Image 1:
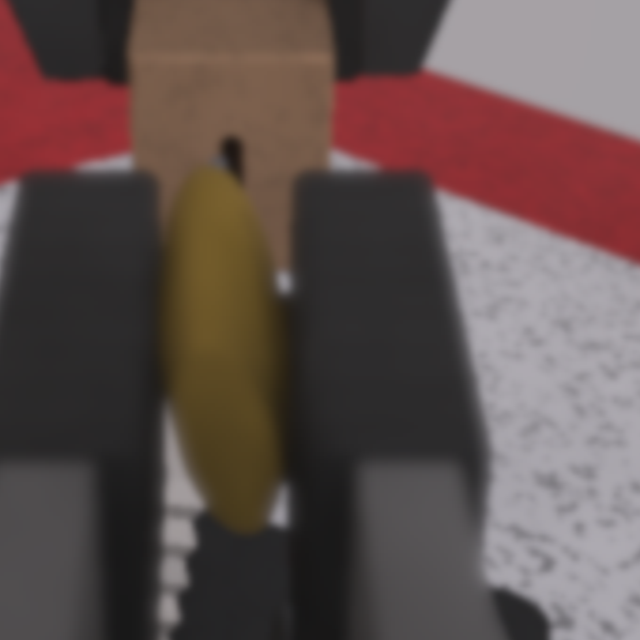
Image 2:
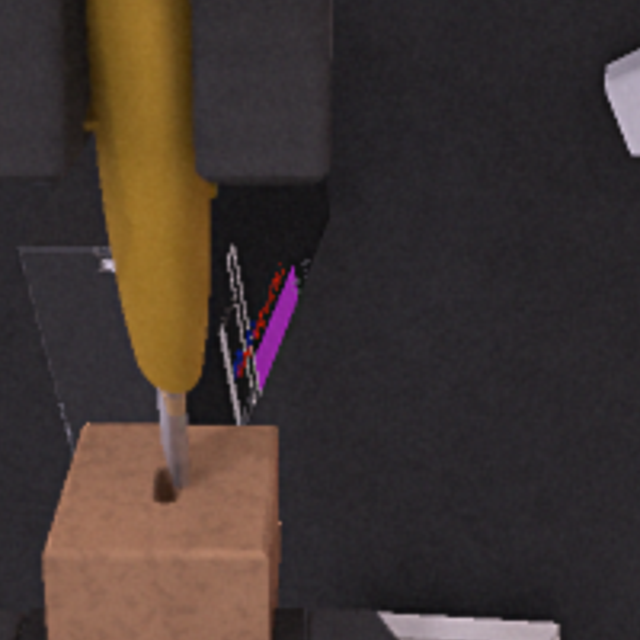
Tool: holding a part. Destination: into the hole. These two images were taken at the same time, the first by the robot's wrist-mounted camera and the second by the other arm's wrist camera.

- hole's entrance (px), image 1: (231, 169)
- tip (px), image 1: (224, 187)
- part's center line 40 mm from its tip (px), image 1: (226, 436)
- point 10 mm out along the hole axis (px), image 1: (231, 251)
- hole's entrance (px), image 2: (168, 482)
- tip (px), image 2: (176, 464)
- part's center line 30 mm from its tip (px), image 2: (144, 66)
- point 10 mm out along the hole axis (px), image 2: (163, 341)
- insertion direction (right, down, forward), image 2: [0.00, 0.93, 0.38]
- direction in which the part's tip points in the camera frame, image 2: [0.01, 0.79, 0.62]
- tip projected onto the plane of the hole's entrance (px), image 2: (177, 474)
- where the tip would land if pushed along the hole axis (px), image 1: (224, 182)

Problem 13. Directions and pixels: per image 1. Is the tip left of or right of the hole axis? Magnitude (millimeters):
left, 0.5 mm

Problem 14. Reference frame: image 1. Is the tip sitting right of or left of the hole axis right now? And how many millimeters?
left, 0.5 mm

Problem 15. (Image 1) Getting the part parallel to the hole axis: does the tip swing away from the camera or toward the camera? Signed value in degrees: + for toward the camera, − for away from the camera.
+16

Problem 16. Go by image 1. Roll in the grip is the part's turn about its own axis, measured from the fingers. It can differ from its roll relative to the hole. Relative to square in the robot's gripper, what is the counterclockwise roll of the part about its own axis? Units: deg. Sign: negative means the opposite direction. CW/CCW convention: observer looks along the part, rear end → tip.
+16

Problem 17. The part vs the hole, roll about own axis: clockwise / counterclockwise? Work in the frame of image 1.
counterclockwise

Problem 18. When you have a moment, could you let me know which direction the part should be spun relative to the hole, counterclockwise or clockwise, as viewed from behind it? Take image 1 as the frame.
Clockwise

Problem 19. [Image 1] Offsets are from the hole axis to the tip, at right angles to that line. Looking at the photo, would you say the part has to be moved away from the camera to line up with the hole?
No

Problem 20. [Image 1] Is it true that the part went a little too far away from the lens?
Yes

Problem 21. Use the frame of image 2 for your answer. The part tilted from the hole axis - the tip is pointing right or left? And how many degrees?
right, 2°

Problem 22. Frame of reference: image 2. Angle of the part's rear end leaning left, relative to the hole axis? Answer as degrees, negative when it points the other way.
+2
